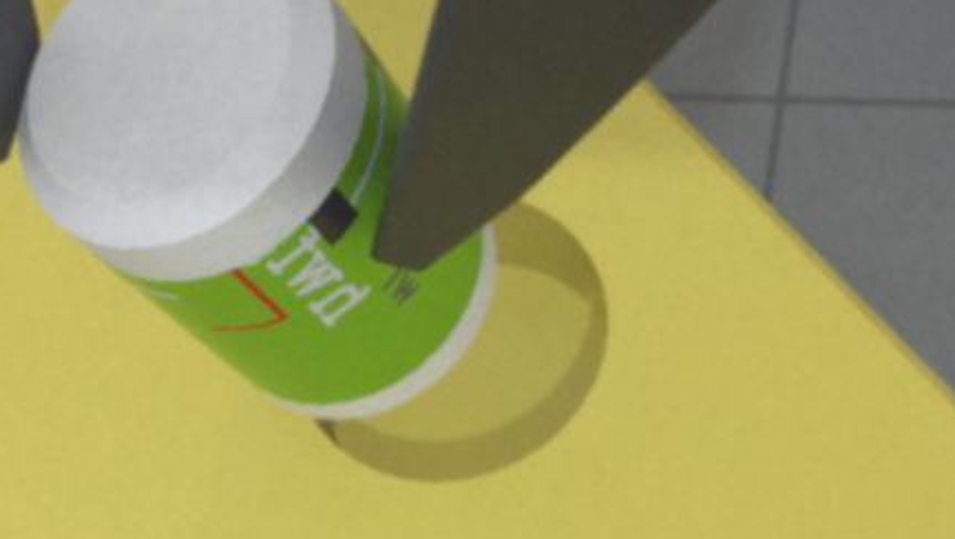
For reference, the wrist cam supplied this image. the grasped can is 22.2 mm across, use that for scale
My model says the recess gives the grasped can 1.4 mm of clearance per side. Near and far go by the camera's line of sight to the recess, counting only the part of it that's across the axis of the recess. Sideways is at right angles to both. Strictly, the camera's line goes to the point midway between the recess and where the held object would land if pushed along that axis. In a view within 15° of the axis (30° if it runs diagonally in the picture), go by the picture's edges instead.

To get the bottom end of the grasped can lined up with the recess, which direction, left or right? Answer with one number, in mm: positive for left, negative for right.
-4.2
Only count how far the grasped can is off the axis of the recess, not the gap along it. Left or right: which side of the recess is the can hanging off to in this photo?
left
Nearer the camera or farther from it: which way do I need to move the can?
Nearer the camera.
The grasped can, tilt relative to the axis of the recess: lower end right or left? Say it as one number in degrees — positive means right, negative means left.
8.6
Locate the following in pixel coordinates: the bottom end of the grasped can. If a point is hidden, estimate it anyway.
(366,293)
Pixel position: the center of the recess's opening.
(446,333)
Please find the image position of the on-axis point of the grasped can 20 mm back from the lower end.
(257,176)
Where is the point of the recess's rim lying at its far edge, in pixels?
(387,210)
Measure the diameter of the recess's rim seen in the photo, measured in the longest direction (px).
321
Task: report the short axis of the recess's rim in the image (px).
282
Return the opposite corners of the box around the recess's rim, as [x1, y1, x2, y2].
[294, 191, 608, 482]
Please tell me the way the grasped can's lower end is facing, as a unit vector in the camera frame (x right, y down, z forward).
[0.45, 0.28, 0.85]
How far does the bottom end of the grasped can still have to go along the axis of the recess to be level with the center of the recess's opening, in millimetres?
4.7 mm
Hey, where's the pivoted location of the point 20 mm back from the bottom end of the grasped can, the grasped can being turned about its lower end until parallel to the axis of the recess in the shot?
(301,165)
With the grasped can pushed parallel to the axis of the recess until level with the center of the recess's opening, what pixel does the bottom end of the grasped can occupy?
(379,318)
